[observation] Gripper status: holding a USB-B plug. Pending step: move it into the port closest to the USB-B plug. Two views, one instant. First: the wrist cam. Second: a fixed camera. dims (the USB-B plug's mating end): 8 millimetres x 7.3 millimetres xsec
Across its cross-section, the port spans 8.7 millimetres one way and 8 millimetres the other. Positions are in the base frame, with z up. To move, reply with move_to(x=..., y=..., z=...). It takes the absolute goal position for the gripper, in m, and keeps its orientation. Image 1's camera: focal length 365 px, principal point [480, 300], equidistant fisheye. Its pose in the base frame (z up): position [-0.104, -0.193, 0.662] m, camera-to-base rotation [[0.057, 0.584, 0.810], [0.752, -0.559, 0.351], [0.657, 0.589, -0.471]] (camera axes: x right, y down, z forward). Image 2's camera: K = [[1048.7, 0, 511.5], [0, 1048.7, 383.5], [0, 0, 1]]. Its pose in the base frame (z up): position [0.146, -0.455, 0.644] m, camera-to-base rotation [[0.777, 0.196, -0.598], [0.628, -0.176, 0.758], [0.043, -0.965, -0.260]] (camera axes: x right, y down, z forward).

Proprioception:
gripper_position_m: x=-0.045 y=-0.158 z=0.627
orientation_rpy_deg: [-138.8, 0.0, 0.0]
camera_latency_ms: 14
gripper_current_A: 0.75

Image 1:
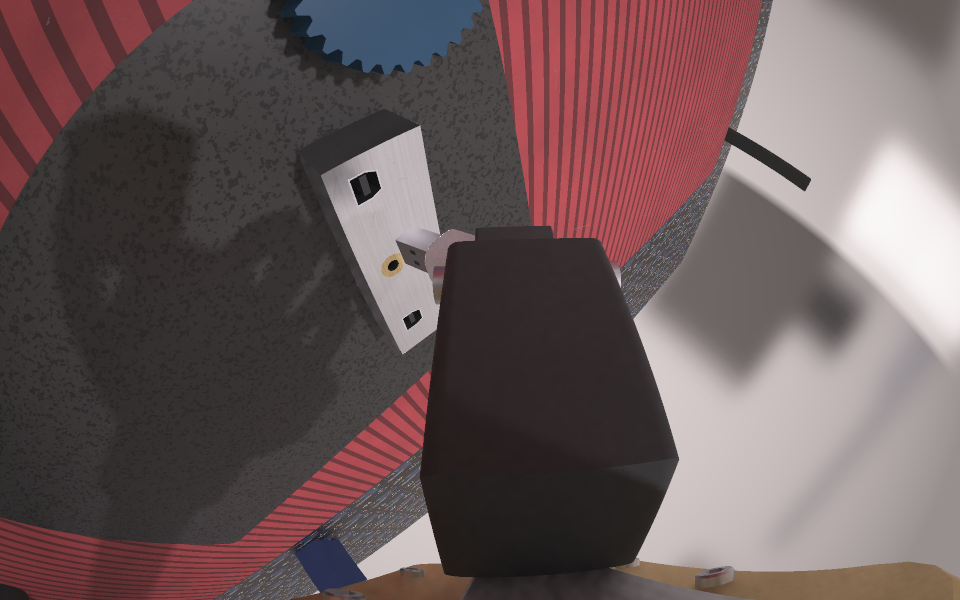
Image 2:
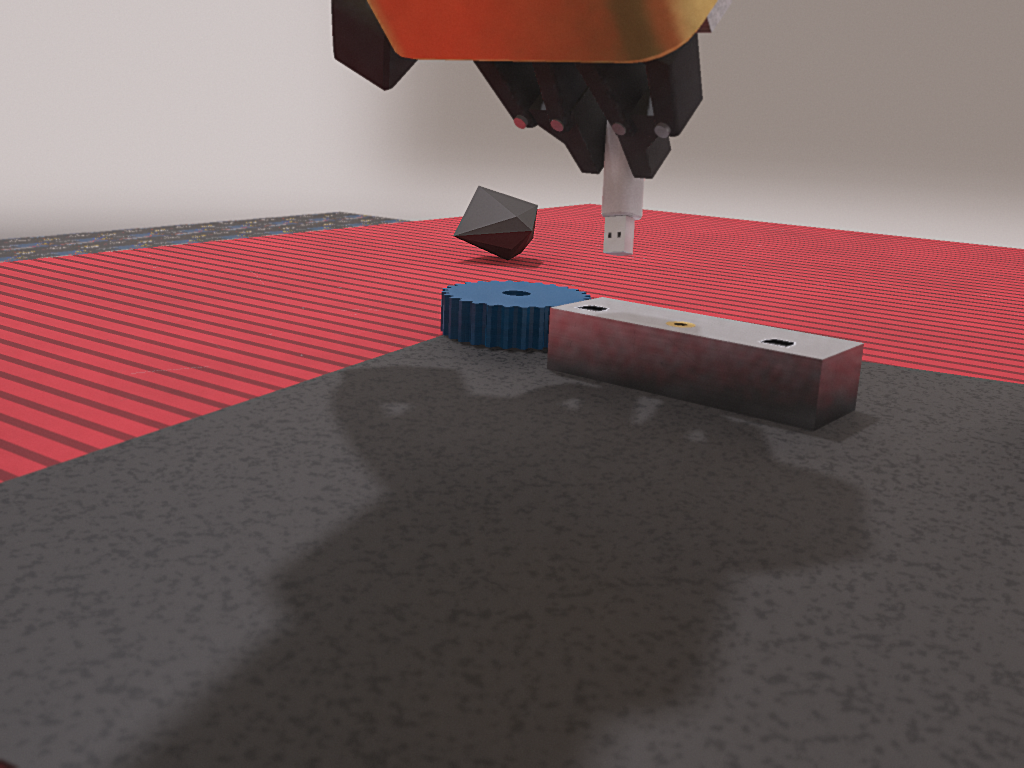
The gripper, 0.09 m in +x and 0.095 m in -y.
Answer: move_to(x=0.045, y=-0.253, z=0.627)
